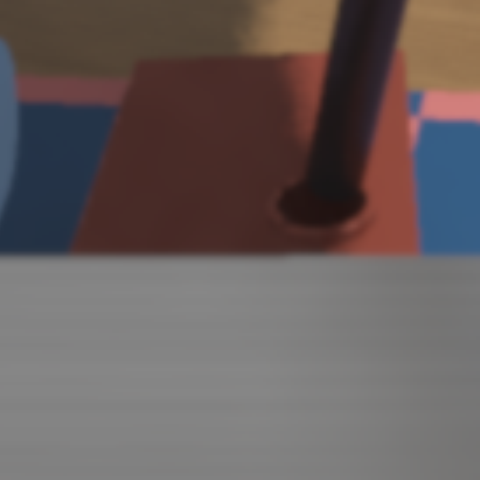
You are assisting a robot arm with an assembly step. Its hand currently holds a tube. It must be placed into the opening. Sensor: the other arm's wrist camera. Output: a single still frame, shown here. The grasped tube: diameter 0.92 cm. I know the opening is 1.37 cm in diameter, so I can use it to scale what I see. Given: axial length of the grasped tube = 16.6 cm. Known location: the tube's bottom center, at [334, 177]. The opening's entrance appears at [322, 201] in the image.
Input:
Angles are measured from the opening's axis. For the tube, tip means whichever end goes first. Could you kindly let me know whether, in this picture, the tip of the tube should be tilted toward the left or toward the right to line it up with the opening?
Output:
The tip should be tilted toward the right.

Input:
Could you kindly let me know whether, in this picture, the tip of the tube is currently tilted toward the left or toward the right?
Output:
The tip is tilted toward the left.

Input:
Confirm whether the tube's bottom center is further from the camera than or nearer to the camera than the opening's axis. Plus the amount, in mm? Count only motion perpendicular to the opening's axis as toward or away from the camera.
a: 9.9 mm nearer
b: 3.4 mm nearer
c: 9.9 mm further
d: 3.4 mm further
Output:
d

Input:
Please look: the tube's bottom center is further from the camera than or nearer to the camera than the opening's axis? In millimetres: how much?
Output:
Further, 3.4 mm

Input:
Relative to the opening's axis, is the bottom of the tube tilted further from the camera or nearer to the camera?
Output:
Further

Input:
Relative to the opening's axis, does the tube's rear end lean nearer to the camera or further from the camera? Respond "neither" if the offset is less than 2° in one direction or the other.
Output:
Nearer

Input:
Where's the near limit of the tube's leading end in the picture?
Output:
[334, 201]

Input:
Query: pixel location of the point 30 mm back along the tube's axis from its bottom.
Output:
[364, 39]

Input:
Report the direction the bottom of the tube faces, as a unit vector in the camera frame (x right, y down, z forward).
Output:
[-0.13, 0.74, 0.66]

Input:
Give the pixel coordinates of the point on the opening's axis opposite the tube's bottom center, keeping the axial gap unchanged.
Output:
[321, 191]

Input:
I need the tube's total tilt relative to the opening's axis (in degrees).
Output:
21°
